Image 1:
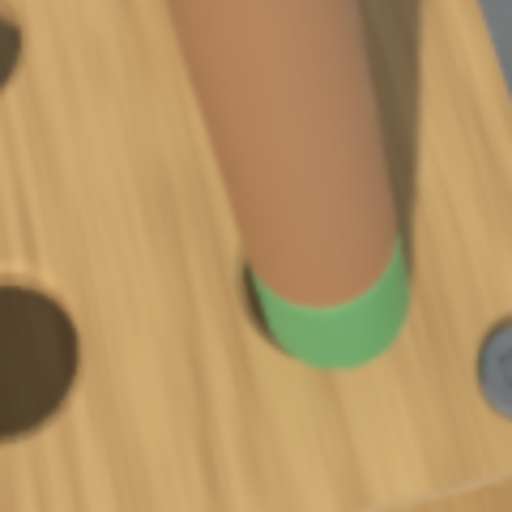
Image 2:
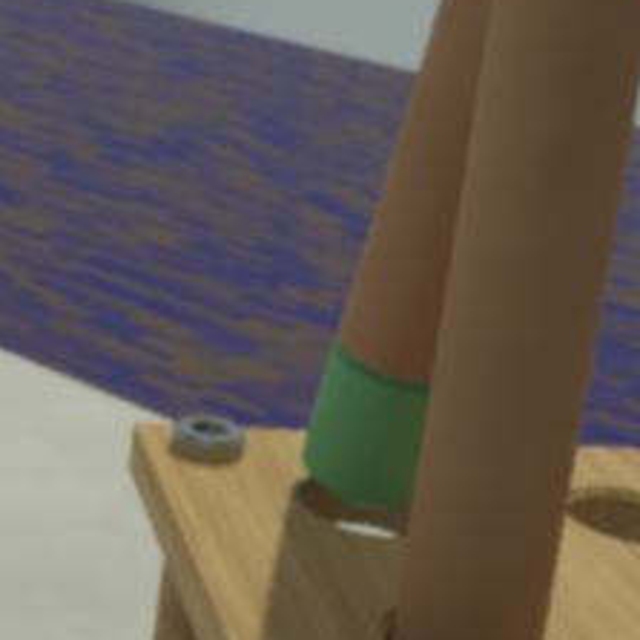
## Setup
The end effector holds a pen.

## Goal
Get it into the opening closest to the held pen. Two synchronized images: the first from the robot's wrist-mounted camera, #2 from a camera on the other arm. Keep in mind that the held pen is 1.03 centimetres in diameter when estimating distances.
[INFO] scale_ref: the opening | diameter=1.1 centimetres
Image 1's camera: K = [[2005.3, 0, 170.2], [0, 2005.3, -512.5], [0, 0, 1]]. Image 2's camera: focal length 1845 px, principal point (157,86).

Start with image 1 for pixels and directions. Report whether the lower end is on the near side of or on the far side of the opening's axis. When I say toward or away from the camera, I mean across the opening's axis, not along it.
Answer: Near side
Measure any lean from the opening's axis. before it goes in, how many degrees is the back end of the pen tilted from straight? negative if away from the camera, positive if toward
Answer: -5°
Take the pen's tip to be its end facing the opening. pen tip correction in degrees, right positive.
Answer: -8
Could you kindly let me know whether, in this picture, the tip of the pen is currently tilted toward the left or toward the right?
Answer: The tip is tilted toward the right.
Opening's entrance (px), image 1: (320,272)
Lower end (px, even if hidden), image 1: (337,300)
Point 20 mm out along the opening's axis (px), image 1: (330,183)
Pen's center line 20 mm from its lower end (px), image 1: (306,179)
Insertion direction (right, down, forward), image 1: [0.03, 0.60, 0.80]
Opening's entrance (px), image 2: (370,503)
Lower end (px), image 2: (357,481)
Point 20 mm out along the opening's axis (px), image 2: (406,268)
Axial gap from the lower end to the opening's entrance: 0.9 mm
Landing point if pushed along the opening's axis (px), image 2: (356,491)
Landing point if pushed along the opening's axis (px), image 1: (336,303)
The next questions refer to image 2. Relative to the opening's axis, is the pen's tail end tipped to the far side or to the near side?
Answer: Near side
